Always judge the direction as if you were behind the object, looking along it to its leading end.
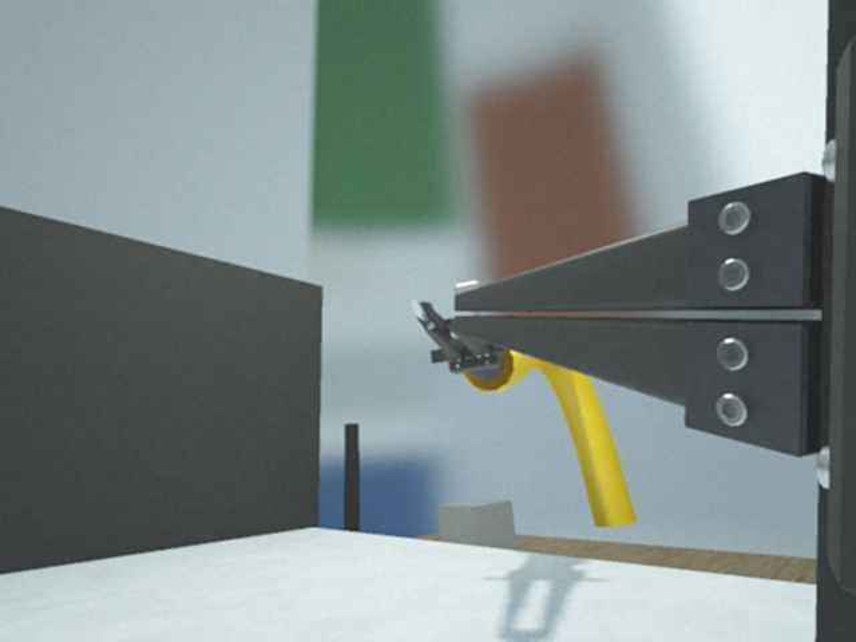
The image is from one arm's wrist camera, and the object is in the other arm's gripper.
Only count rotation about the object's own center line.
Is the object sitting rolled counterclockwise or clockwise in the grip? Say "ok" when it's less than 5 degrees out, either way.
Clockwise
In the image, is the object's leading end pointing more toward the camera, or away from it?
Toward
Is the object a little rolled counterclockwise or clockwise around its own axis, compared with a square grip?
Clockwise
